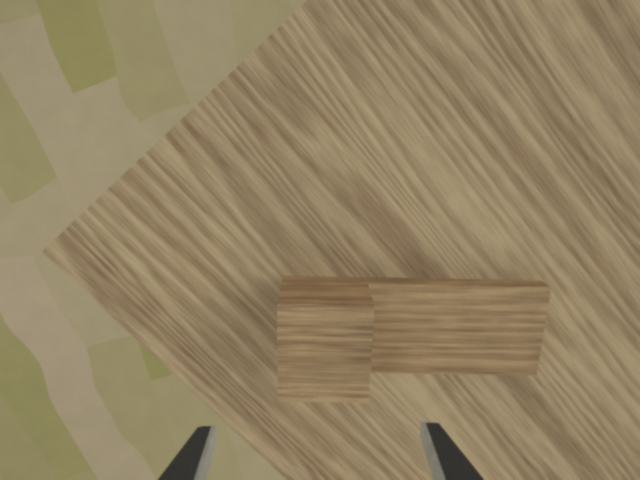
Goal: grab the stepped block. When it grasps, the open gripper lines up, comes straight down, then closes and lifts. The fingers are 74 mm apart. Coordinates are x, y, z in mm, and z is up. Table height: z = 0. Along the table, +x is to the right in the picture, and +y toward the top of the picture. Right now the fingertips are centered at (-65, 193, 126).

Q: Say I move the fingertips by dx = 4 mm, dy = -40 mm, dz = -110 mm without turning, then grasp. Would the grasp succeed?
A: Yes.

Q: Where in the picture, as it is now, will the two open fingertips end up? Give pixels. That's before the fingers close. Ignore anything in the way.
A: (264, 367) and (384, 365)

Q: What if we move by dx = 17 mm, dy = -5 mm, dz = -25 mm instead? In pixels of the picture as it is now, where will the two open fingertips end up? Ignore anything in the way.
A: (271, 401) and (447, 399)

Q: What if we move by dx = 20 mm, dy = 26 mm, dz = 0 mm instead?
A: (270, 369) and (482, 365)

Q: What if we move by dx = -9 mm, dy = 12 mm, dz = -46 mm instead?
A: (214, 342) and (378, 339)

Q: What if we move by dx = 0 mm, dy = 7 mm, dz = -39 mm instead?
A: (233, 359) and (401, 357)

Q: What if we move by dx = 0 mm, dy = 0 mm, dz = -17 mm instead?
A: (225, 403) and (410, 400)

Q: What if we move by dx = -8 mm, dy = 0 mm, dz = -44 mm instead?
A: (218, 367) and (380, 364)

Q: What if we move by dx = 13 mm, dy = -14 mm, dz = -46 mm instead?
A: (266, 391) and (424, 389)

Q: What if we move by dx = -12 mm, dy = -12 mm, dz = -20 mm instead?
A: (199, 424) and (379, 422)
